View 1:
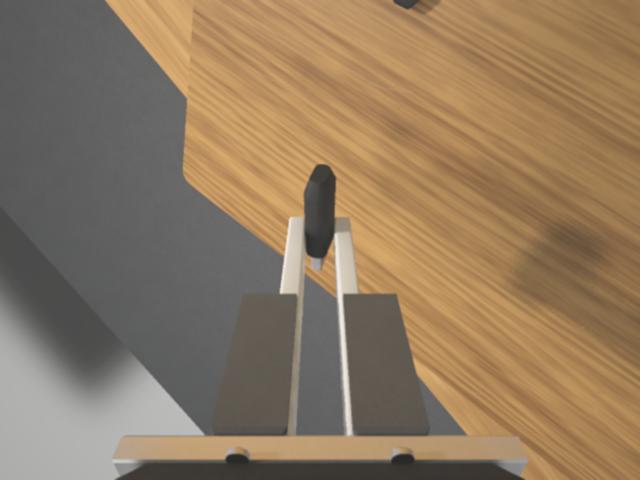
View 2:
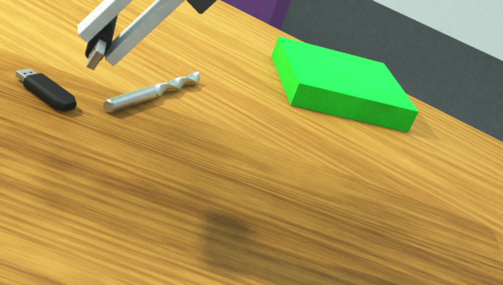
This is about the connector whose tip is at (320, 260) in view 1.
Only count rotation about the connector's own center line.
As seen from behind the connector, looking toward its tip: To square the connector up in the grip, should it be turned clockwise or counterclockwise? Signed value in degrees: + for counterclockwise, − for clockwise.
18

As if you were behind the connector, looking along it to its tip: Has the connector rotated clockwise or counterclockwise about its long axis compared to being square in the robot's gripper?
Clockwise
